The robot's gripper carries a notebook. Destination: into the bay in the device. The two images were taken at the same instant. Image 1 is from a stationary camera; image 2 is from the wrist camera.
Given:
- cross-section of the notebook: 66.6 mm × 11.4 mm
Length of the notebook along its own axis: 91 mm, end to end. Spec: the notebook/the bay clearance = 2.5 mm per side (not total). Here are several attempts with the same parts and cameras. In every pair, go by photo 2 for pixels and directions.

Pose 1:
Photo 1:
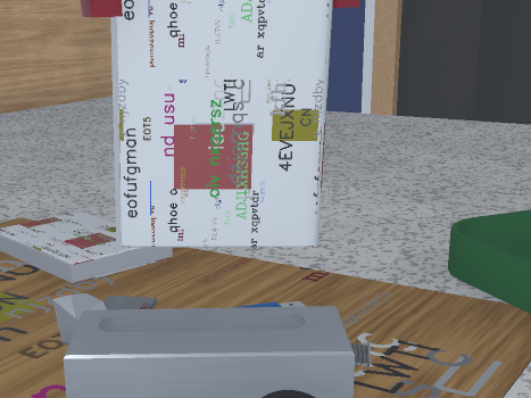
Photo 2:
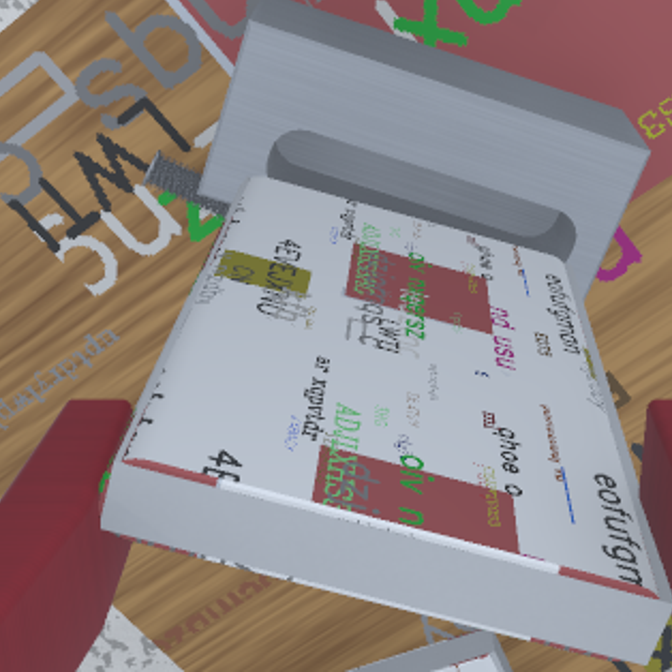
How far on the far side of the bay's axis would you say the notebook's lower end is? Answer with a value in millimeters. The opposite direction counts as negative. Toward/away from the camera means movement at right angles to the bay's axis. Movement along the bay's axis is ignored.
-4.3
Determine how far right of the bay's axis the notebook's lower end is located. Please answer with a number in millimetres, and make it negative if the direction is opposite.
-4.8
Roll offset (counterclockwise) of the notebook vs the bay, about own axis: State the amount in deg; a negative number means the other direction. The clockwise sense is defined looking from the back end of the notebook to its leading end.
3.0
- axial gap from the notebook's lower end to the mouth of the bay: 29.2 mm

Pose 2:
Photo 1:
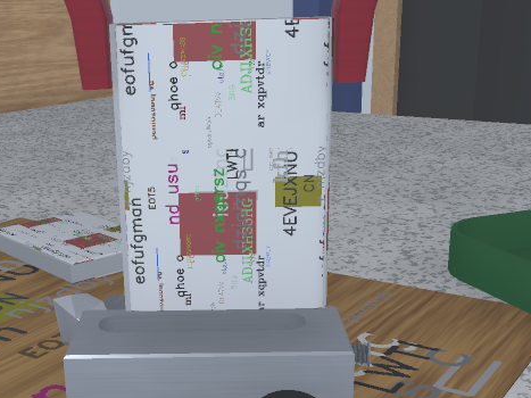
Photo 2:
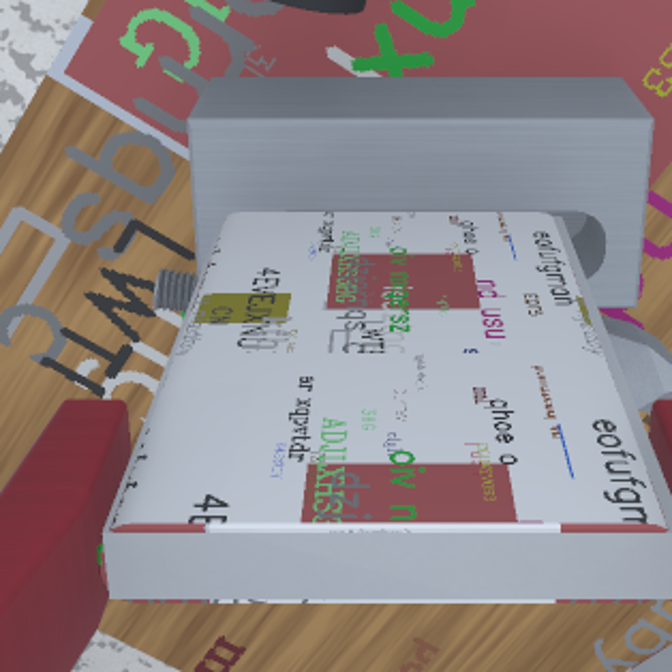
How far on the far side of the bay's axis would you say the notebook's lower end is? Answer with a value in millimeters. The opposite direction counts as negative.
-6.4
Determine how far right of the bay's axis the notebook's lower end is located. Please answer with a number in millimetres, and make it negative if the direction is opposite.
-8.2
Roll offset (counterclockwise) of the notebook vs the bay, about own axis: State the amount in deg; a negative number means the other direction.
0.0
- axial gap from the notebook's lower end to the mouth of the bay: 8.6 mm

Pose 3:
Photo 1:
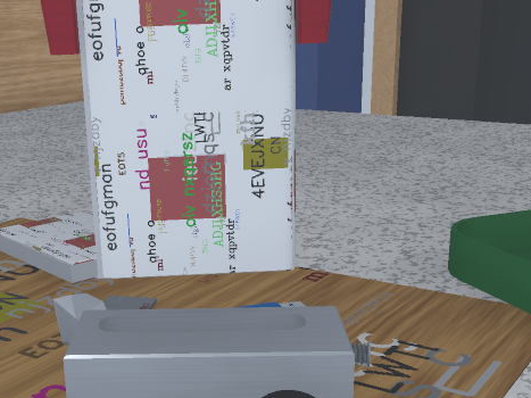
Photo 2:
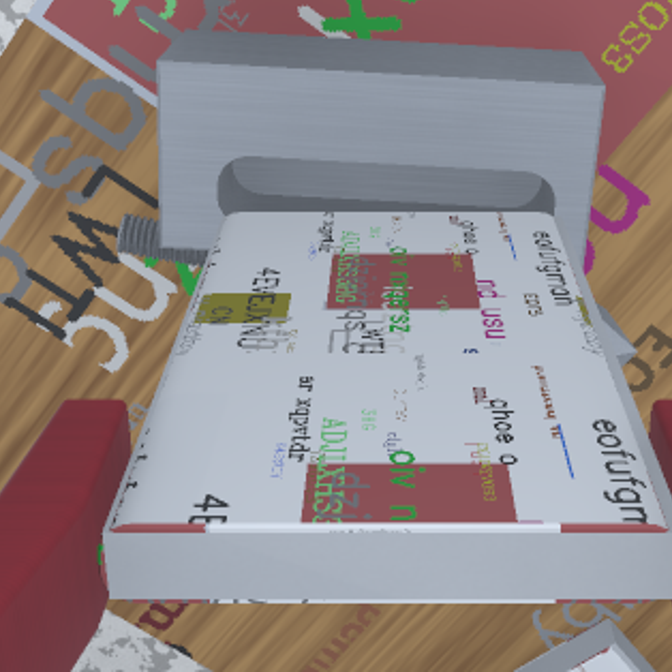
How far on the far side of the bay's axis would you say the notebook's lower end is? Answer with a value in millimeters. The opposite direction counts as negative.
0.7
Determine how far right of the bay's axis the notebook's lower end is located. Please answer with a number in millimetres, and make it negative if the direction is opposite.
1.0
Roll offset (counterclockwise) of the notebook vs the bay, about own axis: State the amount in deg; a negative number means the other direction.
3.1
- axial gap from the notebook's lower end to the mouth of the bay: 18.8 mm

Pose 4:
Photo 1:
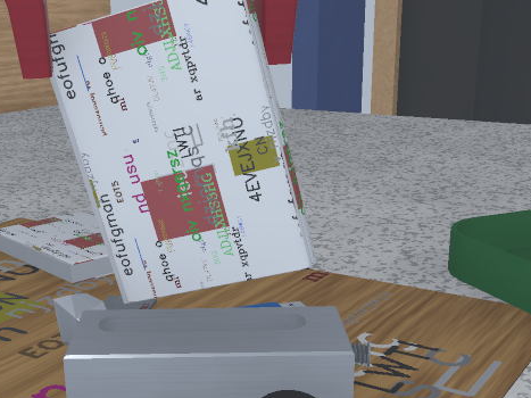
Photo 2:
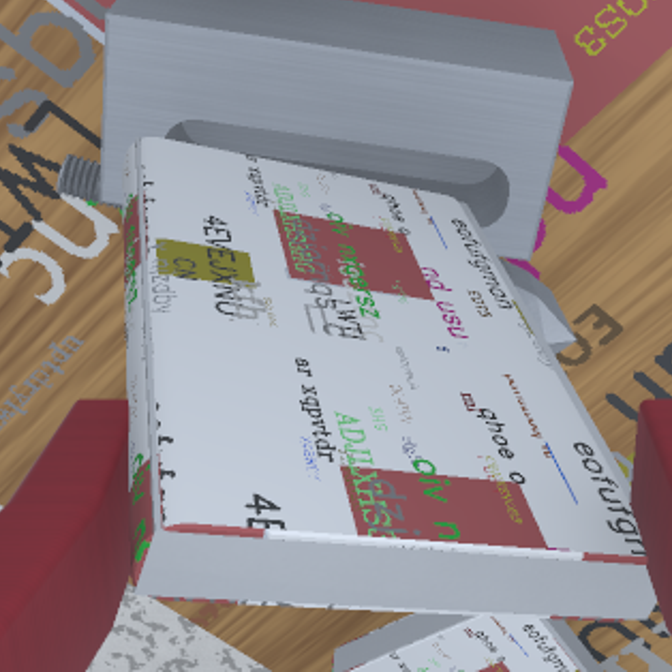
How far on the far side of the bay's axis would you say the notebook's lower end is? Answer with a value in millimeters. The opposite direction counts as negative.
-3.5
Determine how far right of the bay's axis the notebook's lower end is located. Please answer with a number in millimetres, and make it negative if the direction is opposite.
-6.4
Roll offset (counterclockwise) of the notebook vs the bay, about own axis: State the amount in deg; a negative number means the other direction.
-10.9
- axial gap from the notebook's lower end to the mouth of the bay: 16.2 mm
